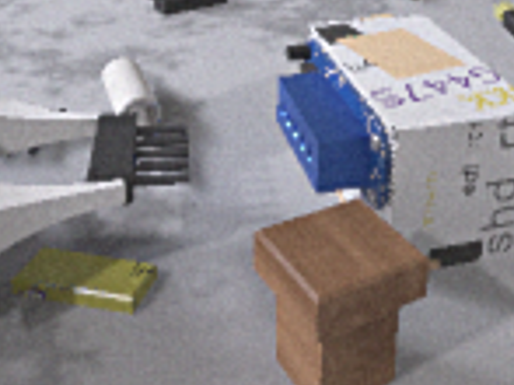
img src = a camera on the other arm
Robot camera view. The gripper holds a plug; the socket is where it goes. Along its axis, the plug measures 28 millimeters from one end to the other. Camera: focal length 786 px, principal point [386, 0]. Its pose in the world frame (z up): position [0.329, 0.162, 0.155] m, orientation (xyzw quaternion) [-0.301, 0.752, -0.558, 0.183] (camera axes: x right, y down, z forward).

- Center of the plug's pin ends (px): [188, 152]
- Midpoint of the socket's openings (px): [295, 130]
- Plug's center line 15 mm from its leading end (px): [137, 154]
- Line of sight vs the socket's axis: 76 deg
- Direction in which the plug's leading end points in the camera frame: [0.96, 0.00, 0.27]
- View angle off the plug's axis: 89 deg
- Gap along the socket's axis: 34.0 mm
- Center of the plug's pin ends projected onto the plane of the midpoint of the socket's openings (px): [295, 138]
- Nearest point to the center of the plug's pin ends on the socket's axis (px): [188, 144]

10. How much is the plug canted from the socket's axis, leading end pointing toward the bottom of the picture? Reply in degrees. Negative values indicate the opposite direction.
4

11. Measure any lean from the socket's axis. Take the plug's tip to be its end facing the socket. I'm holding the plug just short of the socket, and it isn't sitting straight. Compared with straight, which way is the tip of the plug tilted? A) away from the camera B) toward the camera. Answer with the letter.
B

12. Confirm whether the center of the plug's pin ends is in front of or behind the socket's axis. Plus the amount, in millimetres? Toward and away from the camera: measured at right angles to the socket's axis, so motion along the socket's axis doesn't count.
Hard to tell from this view: somewhere between 5.0 mm in front and 15.0 mm behind. A closer look or another angle would help.

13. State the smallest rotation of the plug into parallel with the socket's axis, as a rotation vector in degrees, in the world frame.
[-1, 1, 7]

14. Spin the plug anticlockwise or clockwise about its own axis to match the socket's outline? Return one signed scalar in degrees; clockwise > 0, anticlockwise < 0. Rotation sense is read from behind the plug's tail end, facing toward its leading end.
1

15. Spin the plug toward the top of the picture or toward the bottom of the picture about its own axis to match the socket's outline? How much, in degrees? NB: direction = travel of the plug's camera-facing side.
1 deg down

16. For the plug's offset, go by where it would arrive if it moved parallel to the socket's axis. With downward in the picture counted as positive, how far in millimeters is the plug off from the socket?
+2.4 mm

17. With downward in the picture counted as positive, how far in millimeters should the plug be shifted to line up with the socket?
-2.4 mm

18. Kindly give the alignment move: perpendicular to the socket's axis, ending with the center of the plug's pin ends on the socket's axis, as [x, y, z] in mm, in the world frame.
[0.0, 0.0, 2.8]
